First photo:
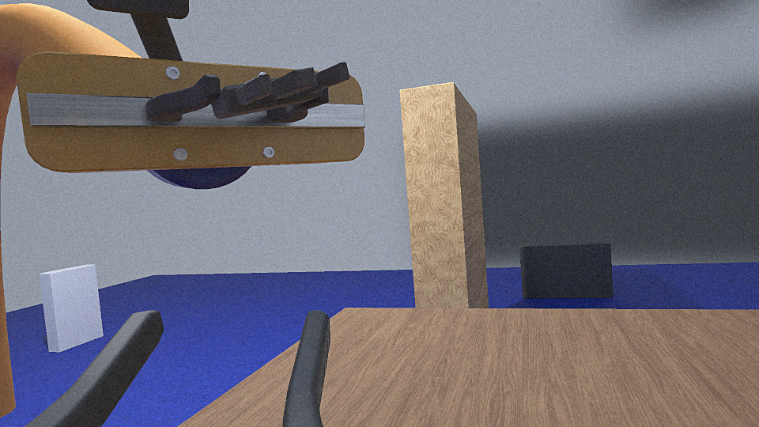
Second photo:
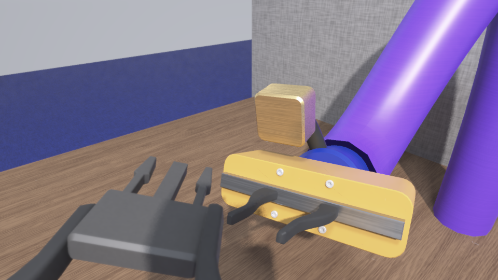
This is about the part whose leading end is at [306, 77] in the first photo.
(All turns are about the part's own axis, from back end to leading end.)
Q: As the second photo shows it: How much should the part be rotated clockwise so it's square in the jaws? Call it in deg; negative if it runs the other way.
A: -12
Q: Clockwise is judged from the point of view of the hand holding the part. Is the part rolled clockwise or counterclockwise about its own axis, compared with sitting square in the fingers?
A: clockwise
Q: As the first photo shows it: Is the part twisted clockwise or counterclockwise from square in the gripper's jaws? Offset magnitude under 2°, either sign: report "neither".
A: counterclockwise
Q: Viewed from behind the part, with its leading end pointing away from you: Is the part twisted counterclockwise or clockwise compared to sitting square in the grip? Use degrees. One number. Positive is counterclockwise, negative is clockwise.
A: -12
